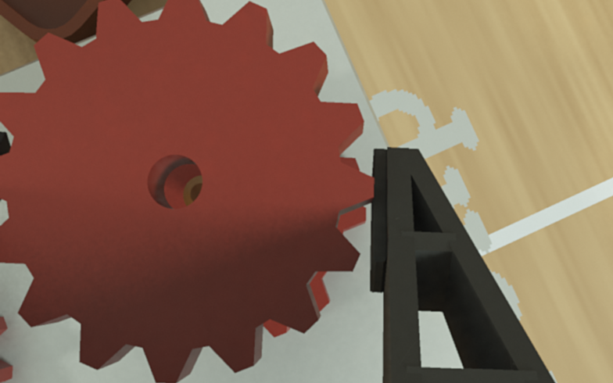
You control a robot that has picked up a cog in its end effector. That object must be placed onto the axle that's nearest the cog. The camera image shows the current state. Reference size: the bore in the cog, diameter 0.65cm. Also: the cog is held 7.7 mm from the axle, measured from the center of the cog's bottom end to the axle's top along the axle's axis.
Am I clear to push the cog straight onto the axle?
Yes. It's lined up and straight, so slide it straight on.
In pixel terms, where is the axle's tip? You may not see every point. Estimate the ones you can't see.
(201, 194)
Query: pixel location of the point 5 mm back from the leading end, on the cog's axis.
(182, 185)
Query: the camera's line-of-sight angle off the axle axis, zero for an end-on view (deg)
10.6
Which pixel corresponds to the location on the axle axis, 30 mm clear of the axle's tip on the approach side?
(152, 169)
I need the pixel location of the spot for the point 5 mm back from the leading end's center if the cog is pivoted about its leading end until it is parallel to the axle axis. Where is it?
(182, 185)
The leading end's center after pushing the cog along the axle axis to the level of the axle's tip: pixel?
(199, 193)
